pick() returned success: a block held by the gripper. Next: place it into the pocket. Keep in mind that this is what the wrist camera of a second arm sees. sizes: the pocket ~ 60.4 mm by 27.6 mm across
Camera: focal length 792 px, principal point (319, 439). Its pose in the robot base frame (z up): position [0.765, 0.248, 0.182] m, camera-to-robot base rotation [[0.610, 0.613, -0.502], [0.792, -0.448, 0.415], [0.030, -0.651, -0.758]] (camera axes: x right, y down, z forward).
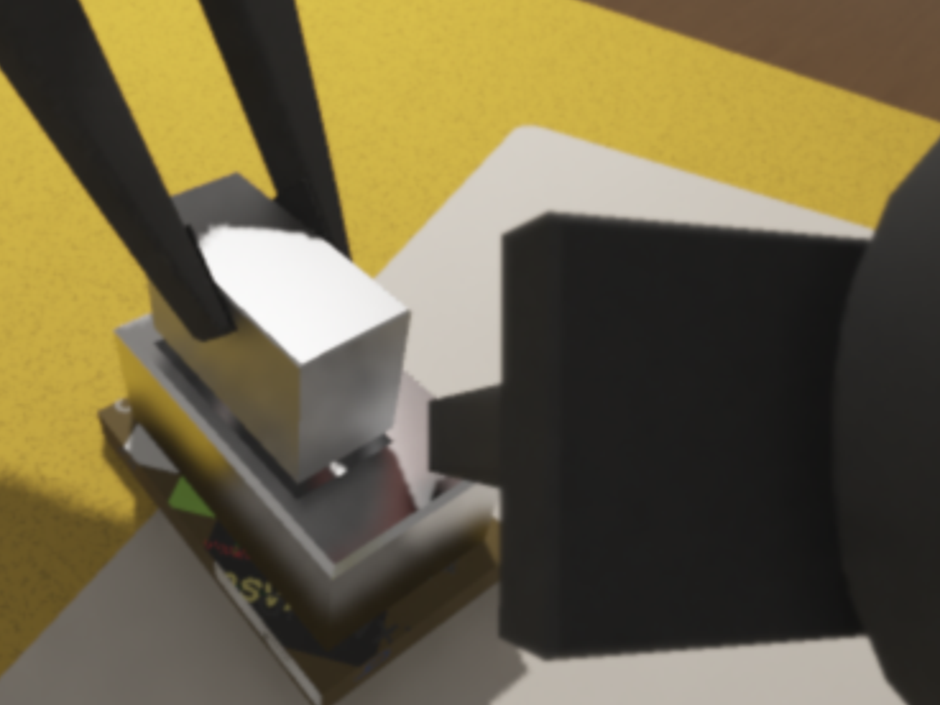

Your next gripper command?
It's lined up and straight, so push it straight in.

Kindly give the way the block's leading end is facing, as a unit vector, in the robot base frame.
[-0.01, 0.00, -1.00]

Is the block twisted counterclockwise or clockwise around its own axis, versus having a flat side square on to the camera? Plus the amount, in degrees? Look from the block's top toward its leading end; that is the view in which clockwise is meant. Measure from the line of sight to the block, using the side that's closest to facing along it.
Counterclockwise, 34°

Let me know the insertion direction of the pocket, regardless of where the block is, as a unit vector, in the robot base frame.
[0.00, 0.00, -1.00]

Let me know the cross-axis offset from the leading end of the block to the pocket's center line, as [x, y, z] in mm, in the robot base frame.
[-0.2, 0.0, 0.0]
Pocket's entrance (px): (267, 389)
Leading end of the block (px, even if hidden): (267, 377)
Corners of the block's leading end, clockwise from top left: (158, 330), (243, 292), (388, 429), (298, 482)
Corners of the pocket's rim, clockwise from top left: (153, 343), (244, 301), (394, 441), (296, 500)
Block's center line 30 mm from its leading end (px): (265, 274)
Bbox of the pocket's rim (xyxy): [153, 301, 394, 500]
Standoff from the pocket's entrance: 4.3 mm
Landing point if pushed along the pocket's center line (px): (268, 390)
